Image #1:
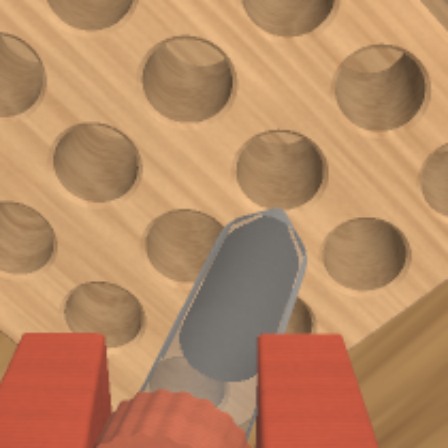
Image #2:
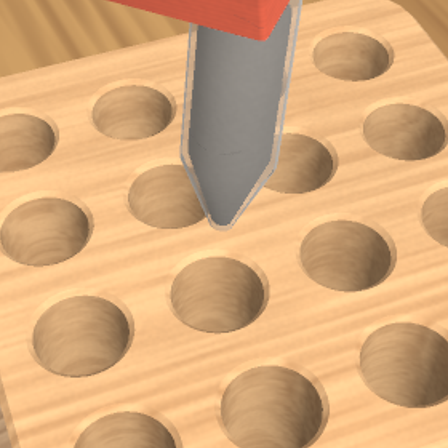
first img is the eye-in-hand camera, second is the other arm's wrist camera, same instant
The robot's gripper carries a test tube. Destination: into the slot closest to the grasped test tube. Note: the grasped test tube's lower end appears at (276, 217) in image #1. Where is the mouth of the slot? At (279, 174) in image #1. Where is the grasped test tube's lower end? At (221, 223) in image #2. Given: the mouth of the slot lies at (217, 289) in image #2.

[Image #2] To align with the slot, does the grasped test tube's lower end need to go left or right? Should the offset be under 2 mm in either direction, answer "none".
none

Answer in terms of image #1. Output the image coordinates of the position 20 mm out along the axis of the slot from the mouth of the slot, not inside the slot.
(278, 237)

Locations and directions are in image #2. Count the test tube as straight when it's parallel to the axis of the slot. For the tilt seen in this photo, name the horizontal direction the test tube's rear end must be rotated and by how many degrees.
Left, 5°

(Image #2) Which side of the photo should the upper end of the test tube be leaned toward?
The left.

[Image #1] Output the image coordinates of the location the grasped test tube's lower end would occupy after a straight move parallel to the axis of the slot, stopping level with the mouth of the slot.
(278, 171)

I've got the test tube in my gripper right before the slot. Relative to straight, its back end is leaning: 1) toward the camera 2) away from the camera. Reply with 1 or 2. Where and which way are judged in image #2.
2

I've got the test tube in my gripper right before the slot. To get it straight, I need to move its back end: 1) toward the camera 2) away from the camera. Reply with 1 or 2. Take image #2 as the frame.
1

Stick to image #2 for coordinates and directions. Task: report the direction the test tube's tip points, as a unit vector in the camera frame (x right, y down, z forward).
[-0.08, 0.76, 0.64]

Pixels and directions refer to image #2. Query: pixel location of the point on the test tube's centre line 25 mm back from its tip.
(239, 67)

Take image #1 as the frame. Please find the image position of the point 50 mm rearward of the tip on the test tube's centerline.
(185, 434)

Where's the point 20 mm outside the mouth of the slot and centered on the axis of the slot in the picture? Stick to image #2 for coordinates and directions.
(217, 199)

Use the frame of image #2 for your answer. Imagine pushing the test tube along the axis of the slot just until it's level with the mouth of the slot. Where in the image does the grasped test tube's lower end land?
(220, 289)

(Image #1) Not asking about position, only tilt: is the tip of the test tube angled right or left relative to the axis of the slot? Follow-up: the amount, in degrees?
Right, 10°
